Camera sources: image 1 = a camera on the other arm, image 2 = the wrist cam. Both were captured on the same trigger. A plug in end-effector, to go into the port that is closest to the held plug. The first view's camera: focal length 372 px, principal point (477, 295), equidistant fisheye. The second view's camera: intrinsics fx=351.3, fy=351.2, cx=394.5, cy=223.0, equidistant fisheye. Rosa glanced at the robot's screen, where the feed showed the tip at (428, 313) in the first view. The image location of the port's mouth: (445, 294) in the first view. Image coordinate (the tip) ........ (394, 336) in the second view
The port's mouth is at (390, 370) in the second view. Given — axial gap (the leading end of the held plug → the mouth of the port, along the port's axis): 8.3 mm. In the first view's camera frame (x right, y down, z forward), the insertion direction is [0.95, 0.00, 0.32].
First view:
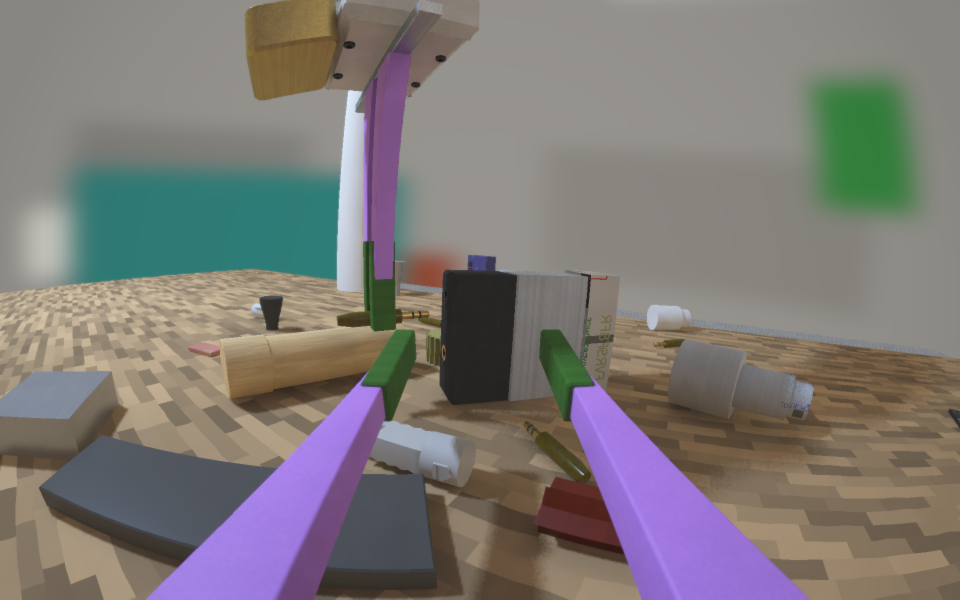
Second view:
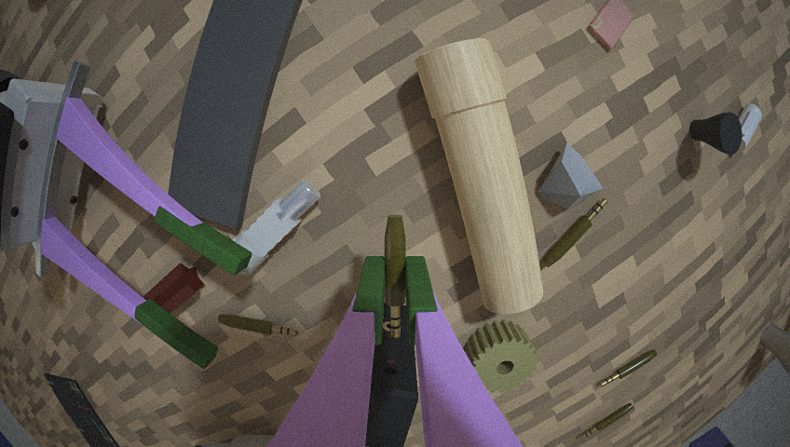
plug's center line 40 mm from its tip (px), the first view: (345, 320)
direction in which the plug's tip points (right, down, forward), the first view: [0.88, -0.06, 0.47]
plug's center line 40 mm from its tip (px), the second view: (394, 227)
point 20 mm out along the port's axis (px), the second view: (401, 323)
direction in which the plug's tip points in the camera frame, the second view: [0.00, 0.97, 0.23]
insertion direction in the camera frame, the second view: [-0.17, 0.95, 0.26]
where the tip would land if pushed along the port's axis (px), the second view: (391, 354)
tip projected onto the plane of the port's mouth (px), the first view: (445, 313)

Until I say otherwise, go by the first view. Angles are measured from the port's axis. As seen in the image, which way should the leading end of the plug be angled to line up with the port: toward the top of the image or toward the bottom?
bottom

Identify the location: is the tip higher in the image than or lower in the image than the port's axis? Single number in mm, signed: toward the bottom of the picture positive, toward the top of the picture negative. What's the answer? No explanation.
9.5

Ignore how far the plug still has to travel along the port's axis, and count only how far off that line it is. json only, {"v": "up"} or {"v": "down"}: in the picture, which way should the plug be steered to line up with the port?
{"v": "up"}

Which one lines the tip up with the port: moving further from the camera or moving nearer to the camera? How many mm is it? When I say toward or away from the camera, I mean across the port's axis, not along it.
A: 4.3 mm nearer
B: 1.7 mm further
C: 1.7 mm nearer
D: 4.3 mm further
C

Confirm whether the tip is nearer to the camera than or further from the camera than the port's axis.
further

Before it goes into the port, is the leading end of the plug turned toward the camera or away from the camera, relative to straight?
away

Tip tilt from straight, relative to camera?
10° away from the camera.
